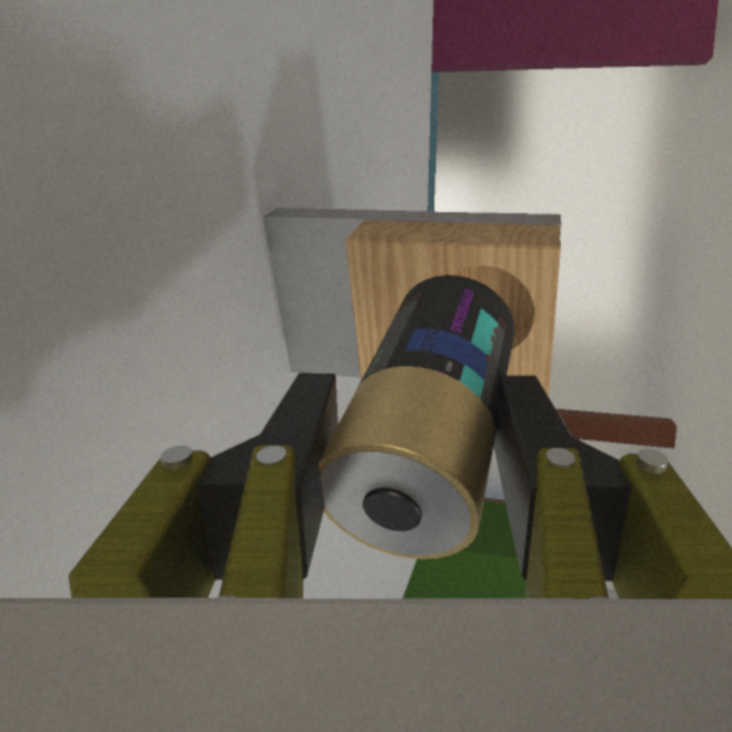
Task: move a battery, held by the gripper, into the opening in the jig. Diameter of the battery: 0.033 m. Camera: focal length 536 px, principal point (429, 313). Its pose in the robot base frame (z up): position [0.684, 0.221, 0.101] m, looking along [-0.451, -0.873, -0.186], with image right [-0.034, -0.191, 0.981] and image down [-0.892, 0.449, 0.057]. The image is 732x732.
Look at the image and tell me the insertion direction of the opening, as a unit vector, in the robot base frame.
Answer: [0.00, -1.00, 0.00]
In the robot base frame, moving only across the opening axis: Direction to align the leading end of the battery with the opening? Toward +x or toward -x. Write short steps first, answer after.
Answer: Move to the right ≈ 7.0 mm, along [-0.23, 0.00, 0.97]
Move away from the viewer ≈ 8.5 mm, along [-0.97, 0.00, -0.23]
x: 7.0 × -0.23 + 8.5 × -0.97 = -9.9 mm
So: -x
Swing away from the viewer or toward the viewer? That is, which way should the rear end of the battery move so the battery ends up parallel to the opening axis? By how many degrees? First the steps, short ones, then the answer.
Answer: Tip at (455, 325)
50 mm back along its center line: (408, 462)
If it were straight, that would be at (418, 443)
The difference has a component of 22.9 px away from the viewer
At about 3.71 px/mm, that's 22.9 / 3.71 = 6.2 mm
Its rear end leans asin(6.2 / 50) = 7° that way, so its tip points toward the viewer
So: 7° toward
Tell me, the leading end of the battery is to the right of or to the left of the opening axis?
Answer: Left
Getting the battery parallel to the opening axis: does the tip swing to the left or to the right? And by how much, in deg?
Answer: 1° left
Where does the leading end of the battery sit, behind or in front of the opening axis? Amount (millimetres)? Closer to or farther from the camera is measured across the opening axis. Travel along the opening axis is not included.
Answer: 8.5 mm in front
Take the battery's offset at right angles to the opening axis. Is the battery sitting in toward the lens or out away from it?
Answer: in
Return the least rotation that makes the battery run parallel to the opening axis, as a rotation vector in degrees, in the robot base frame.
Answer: [3, 0, -7]
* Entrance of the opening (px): (483, 312)
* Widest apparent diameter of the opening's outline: 101 px
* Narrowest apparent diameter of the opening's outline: 89 px
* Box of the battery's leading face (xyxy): [399, 274, 514, 371]
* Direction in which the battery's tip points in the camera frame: [0.23, -0.54, 0.81]
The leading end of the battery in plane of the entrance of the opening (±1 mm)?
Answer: No
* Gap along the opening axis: 28.5 mm
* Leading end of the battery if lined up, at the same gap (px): (473, 357)
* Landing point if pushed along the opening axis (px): (468, 284)
